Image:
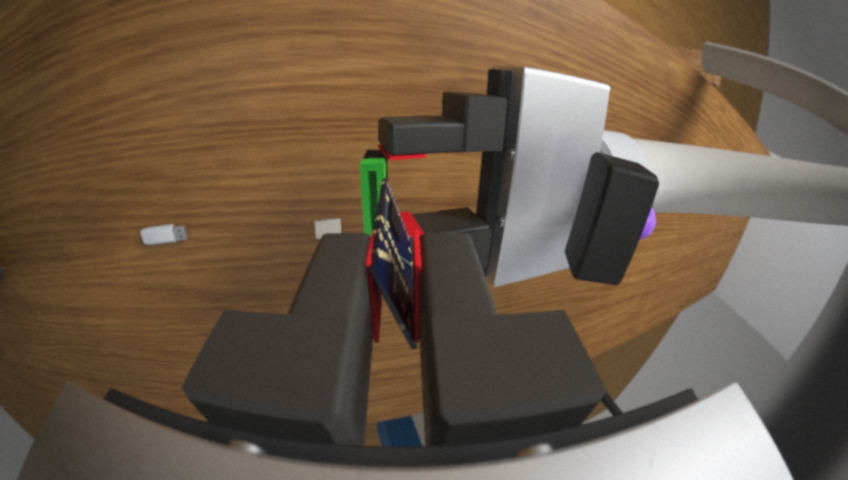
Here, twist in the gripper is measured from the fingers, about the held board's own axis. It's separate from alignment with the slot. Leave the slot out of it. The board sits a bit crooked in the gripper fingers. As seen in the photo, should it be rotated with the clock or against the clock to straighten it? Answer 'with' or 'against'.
with
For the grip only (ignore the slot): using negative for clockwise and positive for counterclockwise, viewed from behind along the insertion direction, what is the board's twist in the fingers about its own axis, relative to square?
19°
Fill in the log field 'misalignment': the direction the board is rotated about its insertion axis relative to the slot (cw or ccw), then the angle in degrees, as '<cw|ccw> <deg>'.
ccw 19
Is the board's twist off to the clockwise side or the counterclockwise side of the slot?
counterclockwise
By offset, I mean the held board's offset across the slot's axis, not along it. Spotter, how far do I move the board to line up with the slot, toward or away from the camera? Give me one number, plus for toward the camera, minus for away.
-4 mm
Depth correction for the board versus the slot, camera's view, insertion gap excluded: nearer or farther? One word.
farther
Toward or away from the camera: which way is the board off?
Toward the camera
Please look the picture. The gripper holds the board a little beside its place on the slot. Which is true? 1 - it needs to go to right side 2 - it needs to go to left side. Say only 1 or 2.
2
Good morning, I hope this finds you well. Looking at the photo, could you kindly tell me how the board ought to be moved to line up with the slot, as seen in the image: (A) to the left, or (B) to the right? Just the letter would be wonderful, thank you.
A
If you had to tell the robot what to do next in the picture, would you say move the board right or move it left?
I'd say move it left.
